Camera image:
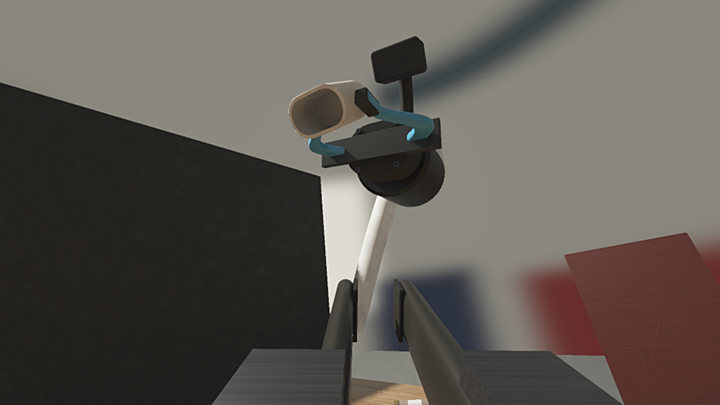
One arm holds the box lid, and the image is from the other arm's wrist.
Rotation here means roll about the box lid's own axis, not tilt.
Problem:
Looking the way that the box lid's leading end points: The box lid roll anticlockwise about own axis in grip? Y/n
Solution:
No

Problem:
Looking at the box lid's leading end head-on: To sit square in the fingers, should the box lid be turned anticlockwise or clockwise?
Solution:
Clockwise

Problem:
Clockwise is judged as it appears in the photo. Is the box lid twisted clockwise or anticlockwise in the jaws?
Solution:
Anticlockwise

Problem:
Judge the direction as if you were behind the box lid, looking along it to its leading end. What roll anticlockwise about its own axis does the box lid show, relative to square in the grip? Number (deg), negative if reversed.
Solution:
-6.1
